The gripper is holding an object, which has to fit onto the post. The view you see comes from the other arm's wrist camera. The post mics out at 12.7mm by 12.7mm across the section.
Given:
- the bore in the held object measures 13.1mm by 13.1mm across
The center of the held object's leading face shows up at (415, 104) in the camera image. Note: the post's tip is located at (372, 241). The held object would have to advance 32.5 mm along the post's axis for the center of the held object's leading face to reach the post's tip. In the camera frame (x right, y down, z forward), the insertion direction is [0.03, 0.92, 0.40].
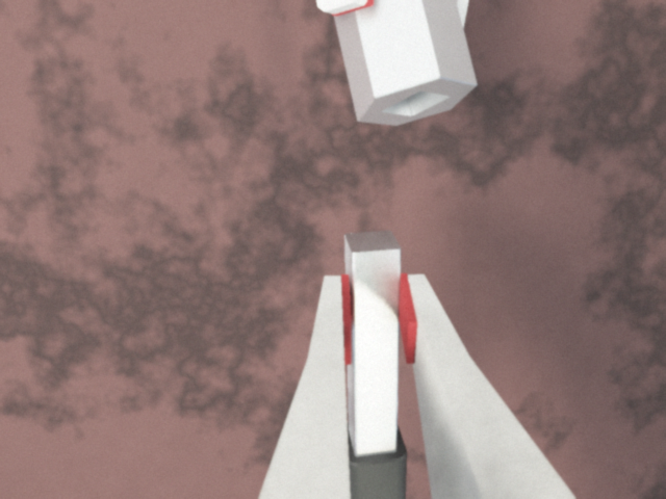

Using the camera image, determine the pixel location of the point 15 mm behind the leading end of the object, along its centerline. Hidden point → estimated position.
(402, 49)
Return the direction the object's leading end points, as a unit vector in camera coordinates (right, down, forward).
[0.21, 0.97, -0.11]
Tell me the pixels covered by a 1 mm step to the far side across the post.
1.5
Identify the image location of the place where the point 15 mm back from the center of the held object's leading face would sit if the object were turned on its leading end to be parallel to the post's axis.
(417, 42)
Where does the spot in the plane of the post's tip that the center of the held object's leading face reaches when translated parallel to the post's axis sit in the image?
(412, 222)
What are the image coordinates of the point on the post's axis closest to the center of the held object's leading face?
(372, 114)
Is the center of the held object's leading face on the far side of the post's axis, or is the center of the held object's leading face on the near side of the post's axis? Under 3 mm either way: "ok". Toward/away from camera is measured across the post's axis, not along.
Far side
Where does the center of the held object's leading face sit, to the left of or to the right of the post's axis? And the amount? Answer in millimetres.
Right, 10.7 mm
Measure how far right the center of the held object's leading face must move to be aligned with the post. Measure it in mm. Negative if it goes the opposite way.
-10.7
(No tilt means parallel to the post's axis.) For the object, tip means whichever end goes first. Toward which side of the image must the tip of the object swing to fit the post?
Left
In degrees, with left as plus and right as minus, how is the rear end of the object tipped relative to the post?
+13°
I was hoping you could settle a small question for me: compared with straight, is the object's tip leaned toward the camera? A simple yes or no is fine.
Yes
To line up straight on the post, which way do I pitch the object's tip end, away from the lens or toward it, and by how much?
Away from the lens, 29°
